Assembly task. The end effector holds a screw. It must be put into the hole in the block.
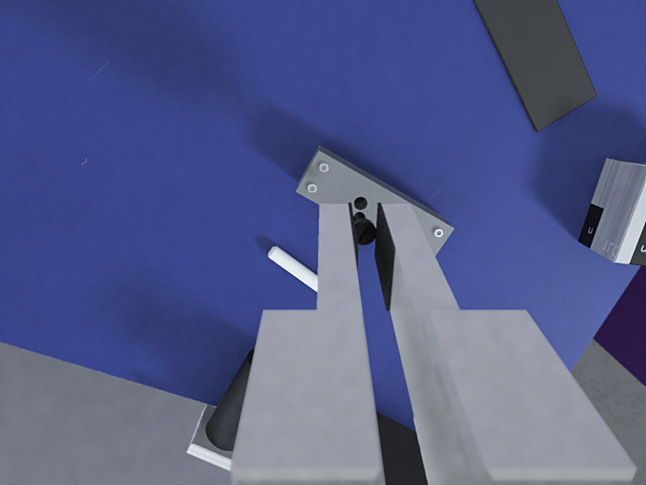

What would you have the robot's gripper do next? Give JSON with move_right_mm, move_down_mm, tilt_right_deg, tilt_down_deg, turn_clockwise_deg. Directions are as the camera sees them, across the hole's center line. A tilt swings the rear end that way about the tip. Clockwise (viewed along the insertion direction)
{"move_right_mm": 1.7, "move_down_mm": -1.9, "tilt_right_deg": 0, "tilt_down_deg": 0, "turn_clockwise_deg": 0}
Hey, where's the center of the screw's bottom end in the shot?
[359, 217]
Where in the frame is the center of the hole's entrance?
[360, 203]
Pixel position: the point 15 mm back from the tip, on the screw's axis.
[362, 227]
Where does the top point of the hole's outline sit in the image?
[360, 196]
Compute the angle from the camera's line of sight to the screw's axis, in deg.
16 degrees
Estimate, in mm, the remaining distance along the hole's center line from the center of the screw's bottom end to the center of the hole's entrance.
Hard to tell when looking along the axis: about 9 to 30 mm. A side view would help.
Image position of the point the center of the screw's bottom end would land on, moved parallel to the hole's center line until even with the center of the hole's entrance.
[356, 207]
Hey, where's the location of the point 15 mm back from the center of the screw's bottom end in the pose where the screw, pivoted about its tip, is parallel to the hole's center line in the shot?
[362, 227]
